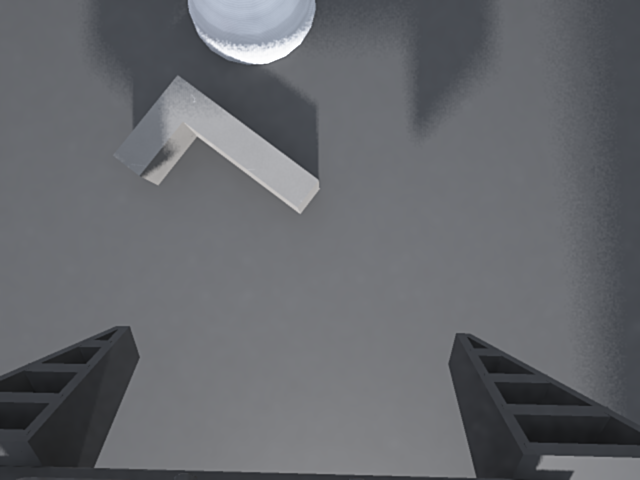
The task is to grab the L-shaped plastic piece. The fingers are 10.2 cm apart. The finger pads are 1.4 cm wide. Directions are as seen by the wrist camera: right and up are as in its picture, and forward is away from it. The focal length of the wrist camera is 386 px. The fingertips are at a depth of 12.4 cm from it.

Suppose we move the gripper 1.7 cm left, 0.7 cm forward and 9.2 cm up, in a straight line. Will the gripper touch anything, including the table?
No

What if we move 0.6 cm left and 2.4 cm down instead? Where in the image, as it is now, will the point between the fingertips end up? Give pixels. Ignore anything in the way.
(274, 419)

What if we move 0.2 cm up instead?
(292, 338)

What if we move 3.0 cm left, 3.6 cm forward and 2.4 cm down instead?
(226, 379)

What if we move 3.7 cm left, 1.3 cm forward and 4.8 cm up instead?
(192, 201)

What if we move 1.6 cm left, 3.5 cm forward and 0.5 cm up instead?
(260, 311)

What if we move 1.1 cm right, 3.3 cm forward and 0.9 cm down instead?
(325, 345)
